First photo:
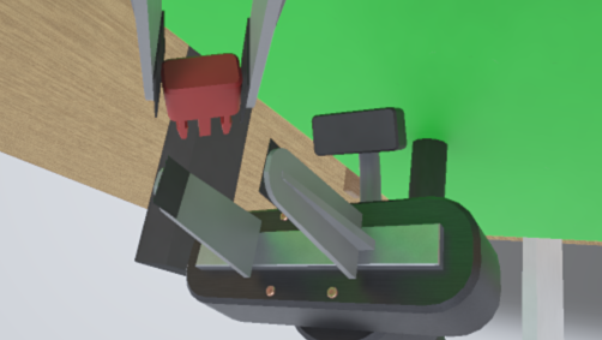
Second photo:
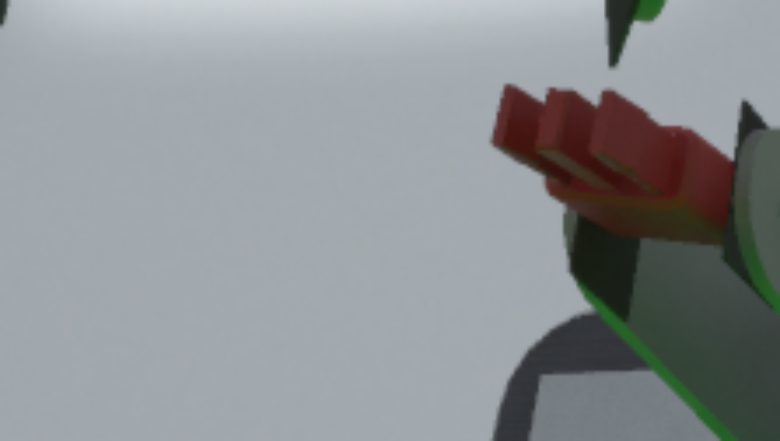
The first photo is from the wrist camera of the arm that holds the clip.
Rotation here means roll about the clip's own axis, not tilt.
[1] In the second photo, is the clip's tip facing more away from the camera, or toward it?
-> toward
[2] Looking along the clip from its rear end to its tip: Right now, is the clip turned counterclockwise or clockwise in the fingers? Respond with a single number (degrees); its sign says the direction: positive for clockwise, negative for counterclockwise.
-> -10
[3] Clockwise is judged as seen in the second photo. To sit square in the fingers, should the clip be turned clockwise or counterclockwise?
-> counterclockwise
